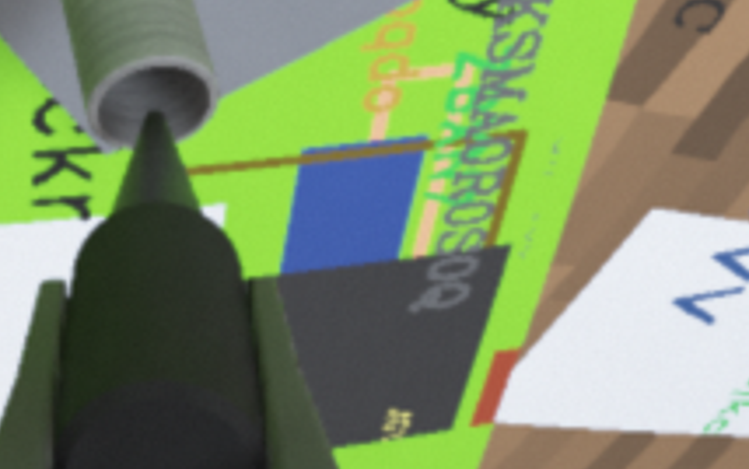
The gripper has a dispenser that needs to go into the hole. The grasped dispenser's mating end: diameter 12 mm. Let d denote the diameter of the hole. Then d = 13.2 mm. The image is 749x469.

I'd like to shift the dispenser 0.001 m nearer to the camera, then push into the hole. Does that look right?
No. That move goes the wrong way. Tilt the dispenser's tail end 4° to the right and 30° further from the camera, pivoting on its tip. Move the dispenser 0.001 m further from the camera. Then push it straight in.
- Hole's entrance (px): (154, 106)
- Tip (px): (155, 119)
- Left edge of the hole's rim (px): (98, 121)
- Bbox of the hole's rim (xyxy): [97, 66, 210, 146]
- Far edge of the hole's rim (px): (163, 143)
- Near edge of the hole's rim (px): (144, 68)
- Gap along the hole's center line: 0.003 m
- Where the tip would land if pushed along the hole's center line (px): (150, 103)
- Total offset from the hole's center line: 0.001 m
